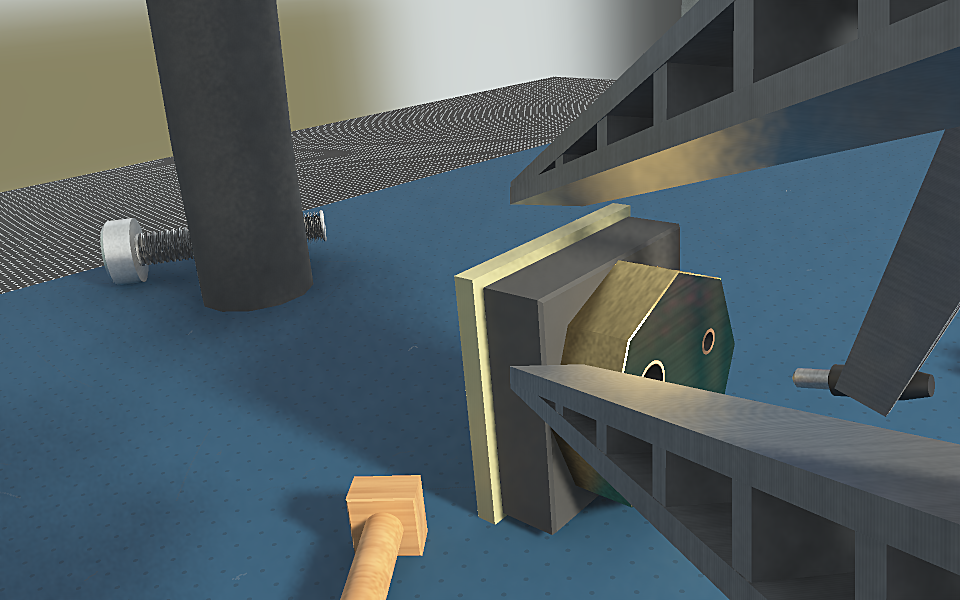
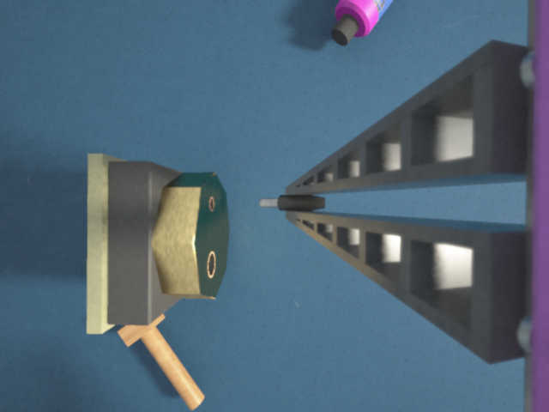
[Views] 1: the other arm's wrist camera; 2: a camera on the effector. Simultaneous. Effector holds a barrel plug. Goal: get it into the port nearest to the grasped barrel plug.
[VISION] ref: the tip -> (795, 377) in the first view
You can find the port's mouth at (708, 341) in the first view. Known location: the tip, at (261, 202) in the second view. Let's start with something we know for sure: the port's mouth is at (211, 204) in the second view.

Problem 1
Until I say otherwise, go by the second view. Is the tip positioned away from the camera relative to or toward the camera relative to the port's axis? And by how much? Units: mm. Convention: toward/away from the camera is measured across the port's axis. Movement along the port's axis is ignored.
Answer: 5.2 mm away

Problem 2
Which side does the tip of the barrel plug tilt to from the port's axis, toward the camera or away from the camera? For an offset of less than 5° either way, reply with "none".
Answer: away

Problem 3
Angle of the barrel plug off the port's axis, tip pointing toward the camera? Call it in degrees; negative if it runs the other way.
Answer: -12

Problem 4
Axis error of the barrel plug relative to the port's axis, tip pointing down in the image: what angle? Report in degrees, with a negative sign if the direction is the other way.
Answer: 0
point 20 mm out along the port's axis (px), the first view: (773, 356)
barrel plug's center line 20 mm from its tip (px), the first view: (869, 381)
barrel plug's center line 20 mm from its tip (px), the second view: (296, 202)
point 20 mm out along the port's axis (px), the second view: (248, 204)
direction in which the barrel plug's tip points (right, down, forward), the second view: [-0.96, 0.00, 0.27]
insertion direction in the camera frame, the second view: [-1.00, 0.00, 0.06]
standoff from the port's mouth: 26.4 mm
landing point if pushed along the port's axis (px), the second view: (214, 202)
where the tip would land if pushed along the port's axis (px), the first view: (709, 356)
